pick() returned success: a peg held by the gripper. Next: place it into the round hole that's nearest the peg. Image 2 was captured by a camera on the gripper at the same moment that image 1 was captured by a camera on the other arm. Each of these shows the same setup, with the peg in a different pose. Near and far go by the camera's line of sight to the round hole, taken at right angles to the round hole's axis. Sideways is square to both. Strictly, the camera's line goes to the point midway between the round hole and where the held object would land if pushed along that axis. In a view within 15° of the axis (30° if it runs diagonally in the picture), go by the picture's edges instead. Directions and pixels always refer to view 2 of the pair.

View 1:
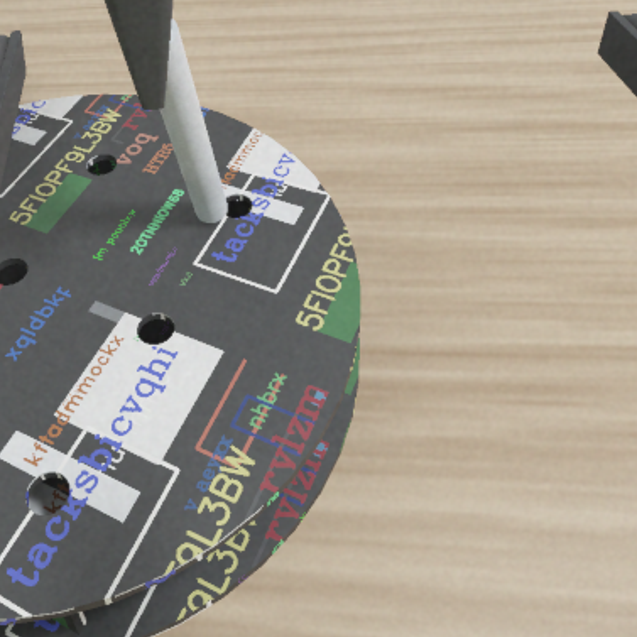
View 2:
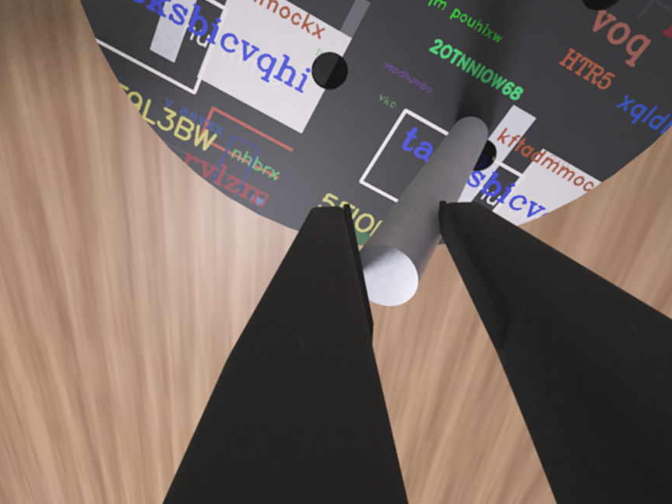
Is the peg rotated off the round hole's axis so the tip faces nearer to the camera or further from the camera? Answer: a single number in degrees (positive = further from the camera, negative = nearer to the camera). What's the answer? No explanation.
+11.9
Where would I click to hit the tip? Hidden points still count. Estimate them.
(469, 134)
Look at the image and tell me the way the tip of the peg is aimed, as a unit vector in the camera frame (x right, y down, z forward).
[0.40, -0.40, 0.82]

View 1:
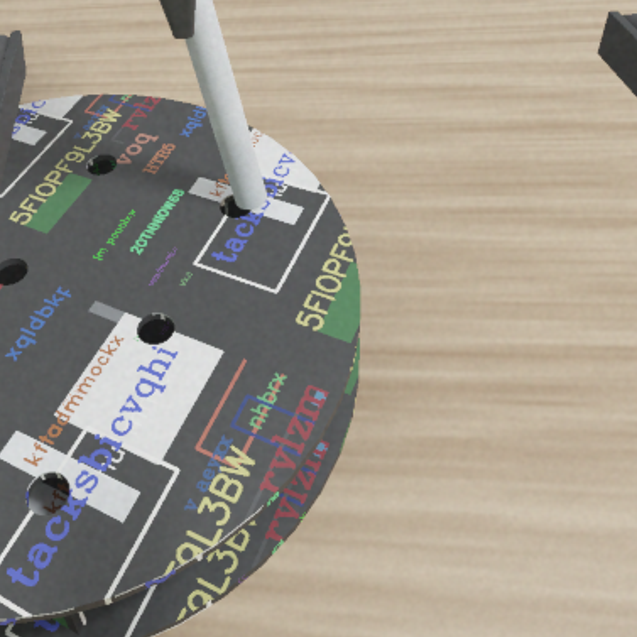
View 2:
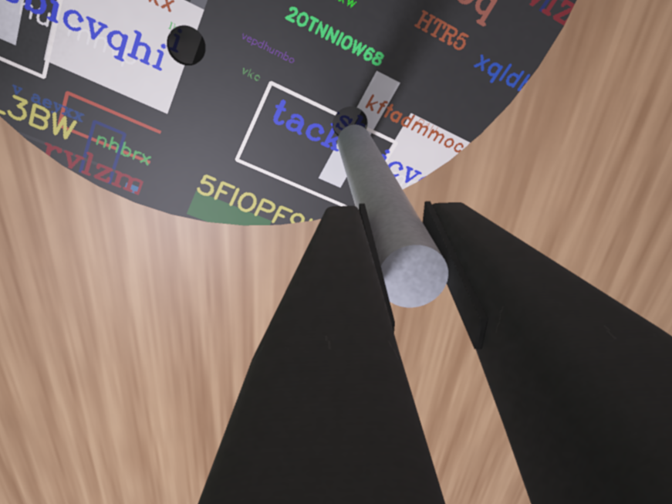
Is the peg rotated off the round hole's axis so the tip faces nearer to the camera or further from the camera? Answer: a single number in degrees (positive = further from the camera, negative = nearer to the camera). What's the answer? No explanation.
+8.1
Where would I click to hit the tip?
(354, 141)
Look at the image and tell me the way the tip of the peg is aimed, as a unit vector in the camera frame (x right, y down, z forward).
[-0.02, -0.40, 0.92]

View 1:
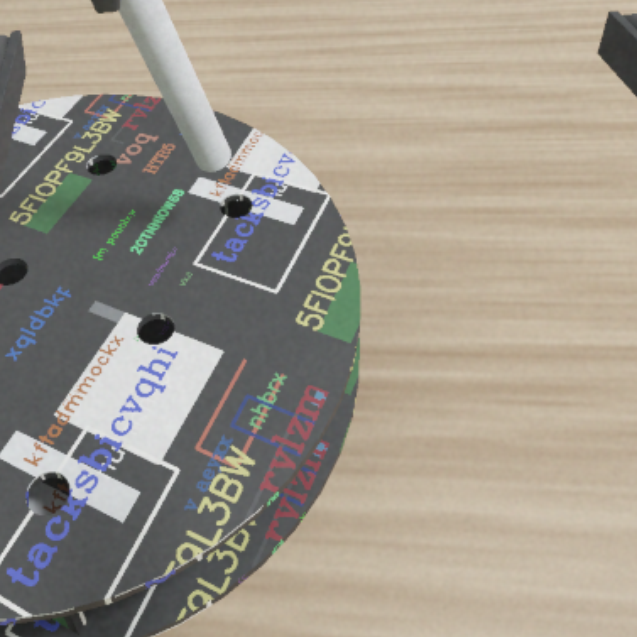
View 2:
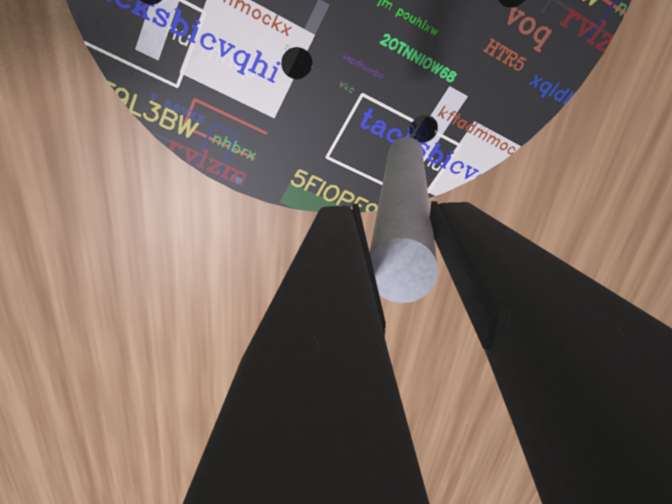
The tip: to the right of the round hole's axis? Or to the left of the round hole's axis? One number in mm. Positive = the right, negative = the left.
-8
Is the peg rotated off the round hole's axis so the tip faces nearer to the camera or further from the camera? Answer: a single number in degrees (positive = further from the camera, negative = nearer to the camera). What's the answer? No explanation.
+15.7
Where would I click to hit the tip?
(405, 153)
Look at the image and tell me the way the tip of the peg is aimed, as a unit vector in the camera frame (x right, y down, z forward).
[0.18, -0.34, 0.92]

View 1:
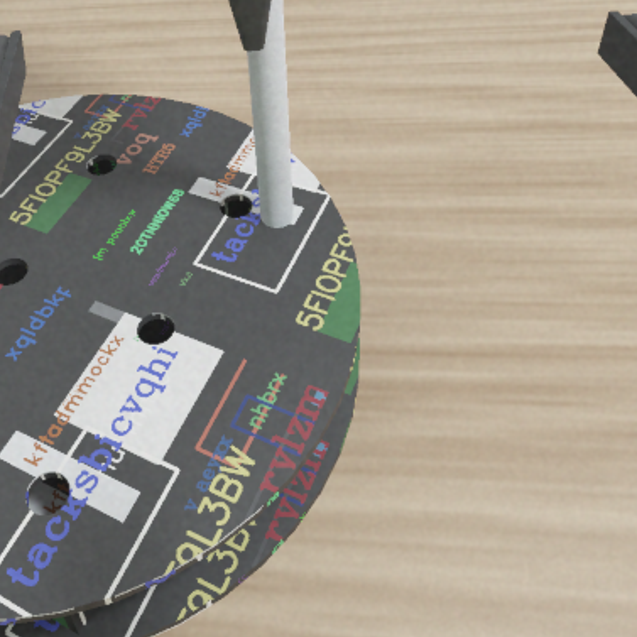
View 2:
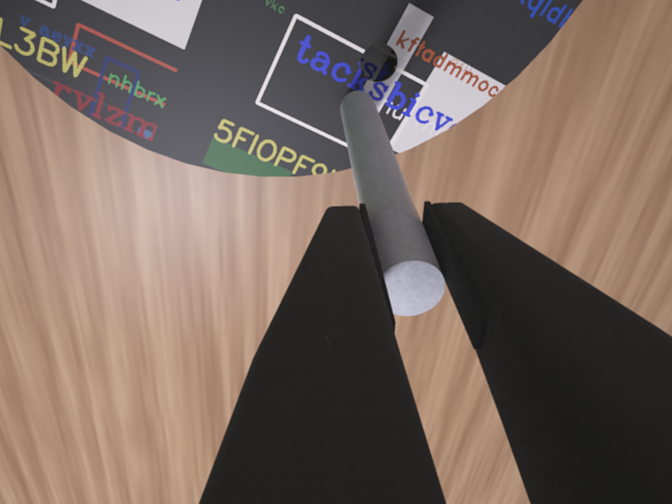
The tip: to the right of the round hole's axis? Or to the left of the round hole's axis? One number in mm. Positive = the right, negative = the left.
-9
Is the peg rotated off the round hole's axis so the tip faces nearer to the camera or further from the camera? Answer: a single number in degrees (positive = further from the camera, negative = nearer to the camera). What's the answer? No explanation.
+0.4
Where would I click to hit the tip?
(357, 107)
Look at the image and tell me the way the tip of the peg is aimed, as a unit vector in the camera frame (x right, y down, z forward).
[-0.01, -0.52, 0.85]

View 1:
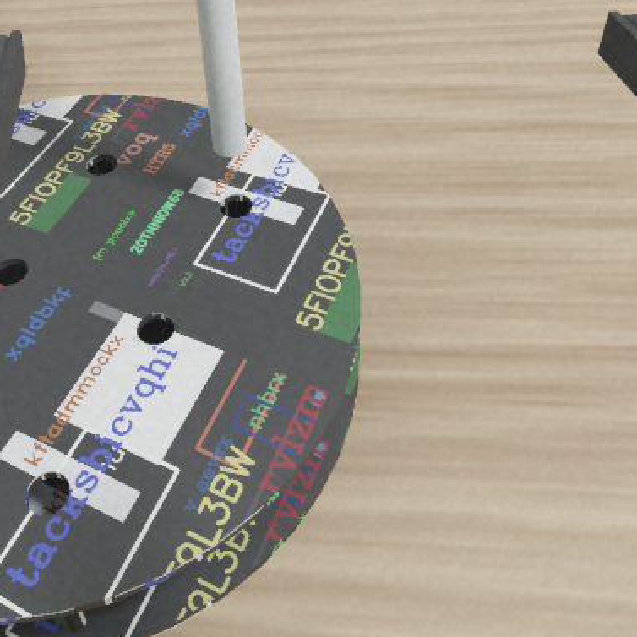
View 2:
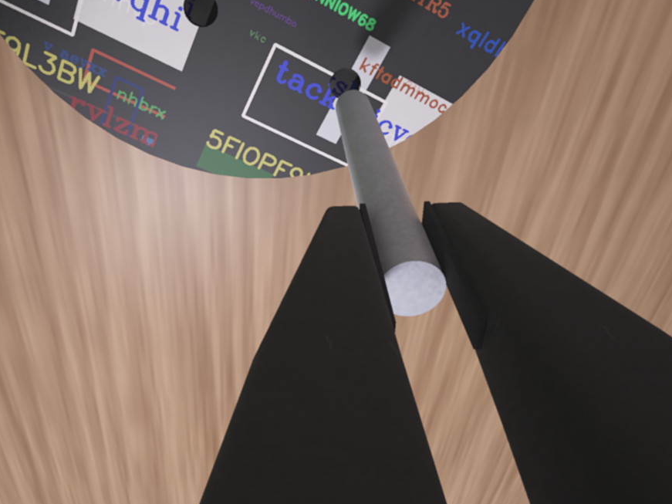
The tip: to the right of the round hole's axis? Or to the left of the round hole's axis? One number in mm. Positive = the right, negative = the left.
0
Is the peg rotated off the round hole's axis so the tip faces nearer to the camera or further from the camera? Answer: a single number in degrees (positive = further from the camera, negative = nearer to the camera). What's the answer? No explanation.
0.0
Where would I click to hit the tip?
(352, 107)
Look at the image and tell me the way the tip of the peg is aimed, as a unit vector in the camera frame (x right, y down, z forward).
[-0.03, -0.52, 0.85]

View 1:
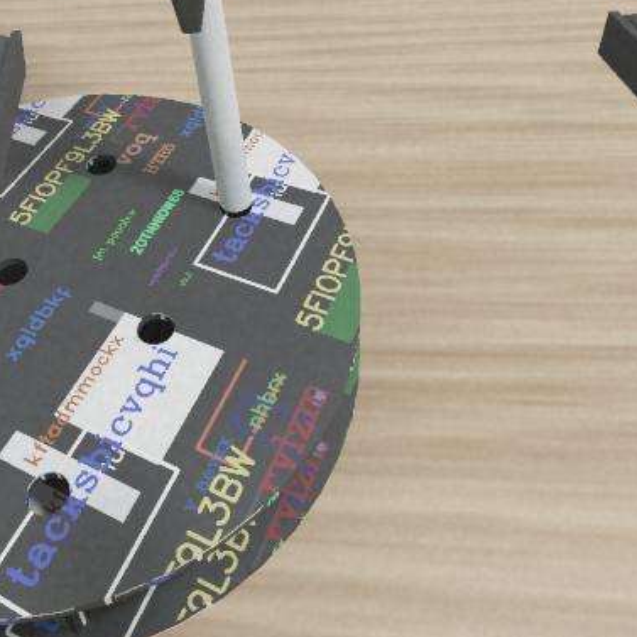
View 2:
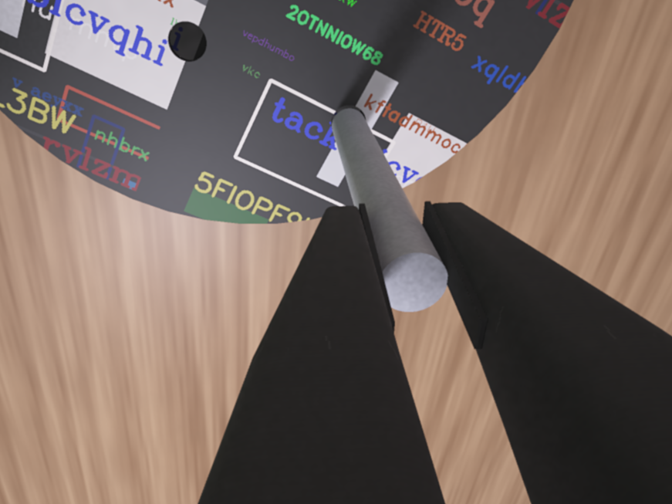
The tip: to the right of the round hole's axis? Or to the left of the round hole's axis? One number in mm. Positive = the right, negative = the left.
0
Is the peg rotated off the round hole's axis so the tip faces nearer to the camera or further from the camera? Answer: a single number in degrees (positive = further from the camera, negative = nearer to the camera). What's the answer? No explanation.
+2.4
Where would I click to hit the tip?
(348, 125)
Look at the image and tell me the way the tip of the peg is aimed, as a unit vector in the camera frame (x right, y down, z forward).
[-0.04, -0.46, 0.89]
